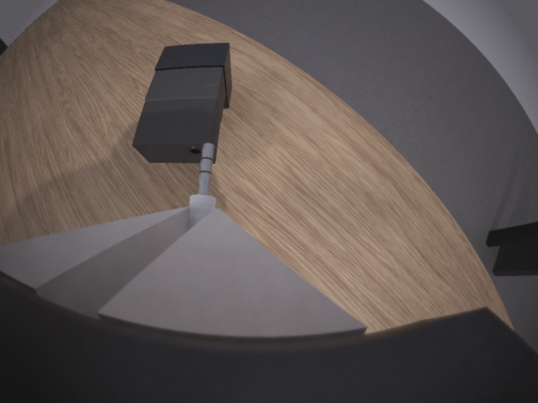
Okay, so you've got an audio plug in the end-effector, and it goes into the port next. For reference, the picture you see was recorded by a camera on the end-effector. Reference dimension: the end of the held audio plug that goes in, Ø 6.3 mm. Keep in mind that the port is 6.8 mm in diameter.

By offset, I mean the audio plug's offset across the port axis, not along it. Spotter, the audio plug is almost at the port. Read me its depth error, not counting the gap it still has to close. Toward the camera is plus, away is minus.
+22.1 mm
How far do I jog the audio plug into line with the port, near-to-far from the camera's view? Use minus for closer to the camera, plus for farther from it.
+22.1 mm
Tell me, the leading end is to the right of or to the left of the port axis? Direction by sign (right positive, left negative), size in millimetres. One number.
7.3
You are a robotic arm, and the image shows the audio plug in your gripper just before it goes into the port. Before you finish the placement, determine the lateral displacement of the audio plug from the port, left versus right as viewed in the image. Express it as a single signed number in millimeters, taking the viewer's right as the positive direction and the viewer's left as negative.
+7.3 mm
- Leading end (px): (208, 144)
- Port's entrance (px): (195, 151)
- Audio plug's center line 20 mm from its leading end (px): (204, 178)
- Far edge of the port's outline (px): (195, 153)
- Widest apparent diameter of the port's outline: 10 px
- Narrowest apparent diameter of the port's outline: 4 px
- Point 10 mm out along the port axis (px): (193, 165)
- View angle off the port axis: 66 degrees
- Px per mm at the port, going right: 1.5
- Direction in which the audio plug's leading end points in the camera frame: [0.03, -0.98, 0.20]
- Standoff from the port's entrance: 4.6 mm
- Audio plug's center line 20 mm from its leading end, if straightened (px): (204, 178)
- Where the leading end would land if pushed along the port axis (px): (209, 137)
